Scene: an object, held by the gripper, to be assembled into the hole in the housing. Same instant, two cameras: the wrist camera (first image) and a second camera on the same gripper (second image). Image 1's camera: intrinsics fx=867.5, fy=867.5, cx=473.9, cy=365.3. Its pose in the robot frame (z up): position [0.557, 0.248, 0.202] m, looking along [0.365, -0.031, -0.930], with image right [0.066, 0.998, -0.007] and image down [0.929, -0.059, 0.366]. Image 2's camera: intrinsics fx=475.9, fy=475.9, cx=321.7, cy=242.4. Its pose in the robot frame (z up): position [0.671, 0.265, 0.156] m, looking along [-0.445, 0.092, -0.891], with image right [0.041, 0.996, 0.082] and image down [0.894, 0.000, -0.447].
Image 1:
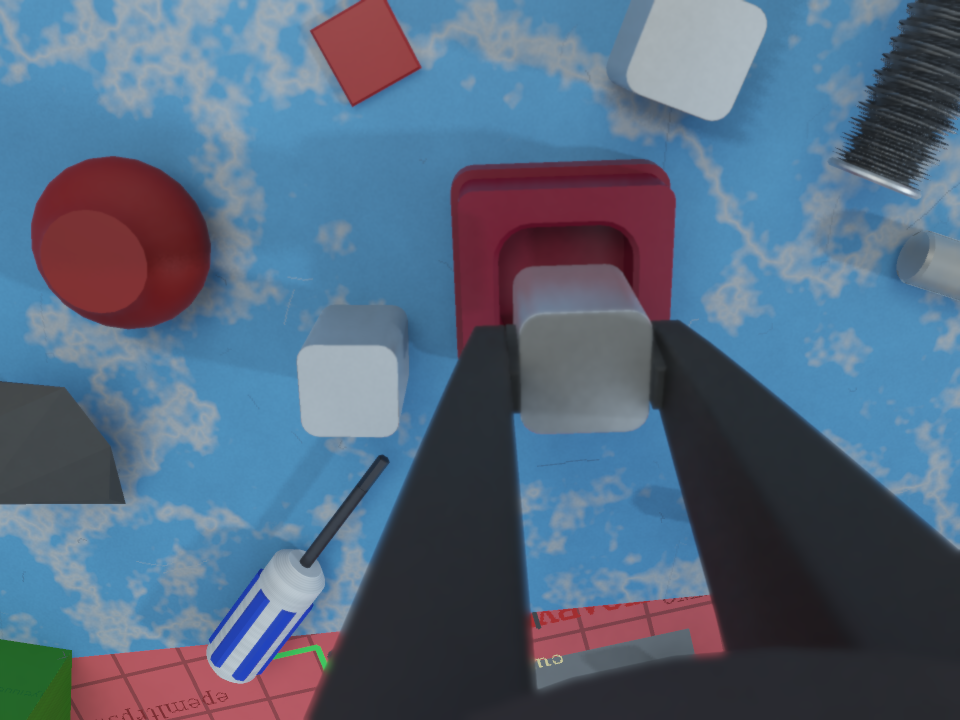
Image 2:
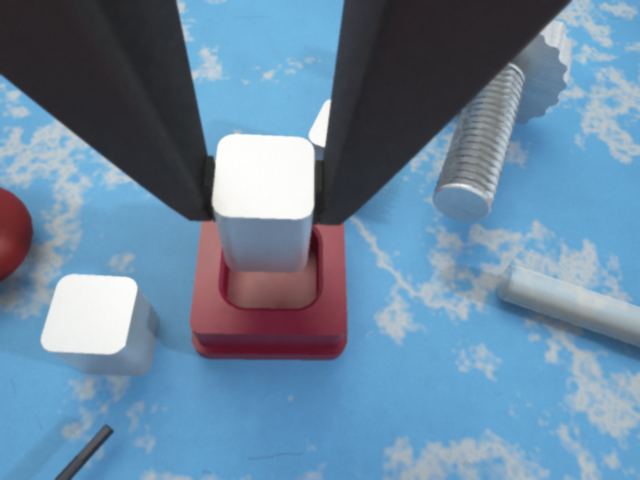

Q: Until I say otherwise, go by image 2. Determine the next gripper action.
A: It's lined up and straight, so slide it straight in.
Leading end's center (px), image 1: (568, 318)
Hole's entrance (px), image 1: (566, 293)
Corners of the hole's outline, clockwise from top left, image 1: (497, 229), (635, 225), (631, 354), (500, 358)
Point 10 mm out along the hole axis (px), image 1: (570, 308)
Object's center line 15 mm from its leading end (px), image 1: (576, 345)
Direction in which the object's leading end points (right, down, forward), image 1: [0.01, -0.37, 0.93]
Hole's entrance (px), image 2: (272, 261)
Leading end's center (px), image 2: (267, 235)
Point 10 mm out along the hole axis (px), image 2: (271, 247)
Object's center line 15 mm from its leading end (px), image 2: (266, 207)
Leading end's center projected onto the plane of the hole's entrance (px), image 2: (268, 261)
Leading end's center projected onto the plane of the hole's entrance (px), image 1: (561, 293)

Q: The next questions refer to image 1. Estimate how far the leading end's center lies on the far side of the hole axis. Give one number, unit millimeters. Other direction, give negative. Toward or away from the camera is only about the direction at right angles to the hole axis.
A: 0
